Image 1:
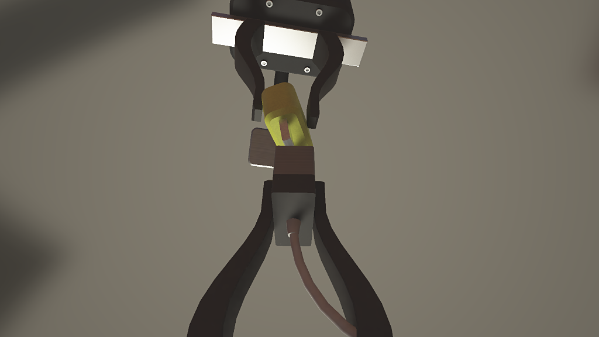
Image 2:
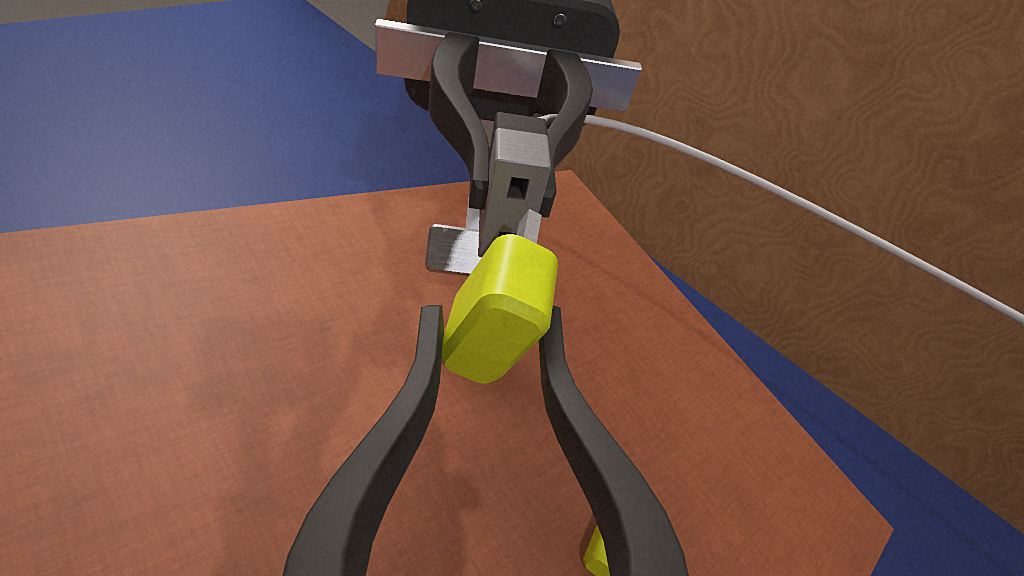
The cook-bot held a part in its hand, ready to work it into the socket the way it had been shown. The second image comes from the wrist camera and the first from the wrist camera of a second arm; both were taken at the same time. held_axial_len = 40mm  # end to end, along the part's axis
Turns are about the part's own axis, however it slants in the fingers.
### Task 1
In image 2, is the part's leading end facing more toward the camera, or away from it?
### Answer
Away
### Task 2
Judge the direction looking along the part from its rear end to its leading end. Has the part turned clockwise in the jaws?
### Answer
Yes
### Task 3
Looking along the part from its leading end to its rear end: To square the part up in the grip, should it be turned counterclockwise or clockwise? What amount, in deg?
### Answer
Clockwise, 25.9°
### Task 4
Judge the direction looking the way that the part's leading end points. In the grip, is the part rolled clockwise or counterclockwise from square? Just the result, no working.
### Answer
Clockwise
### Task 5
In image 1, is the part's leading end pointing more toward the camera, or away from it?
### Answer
Toward
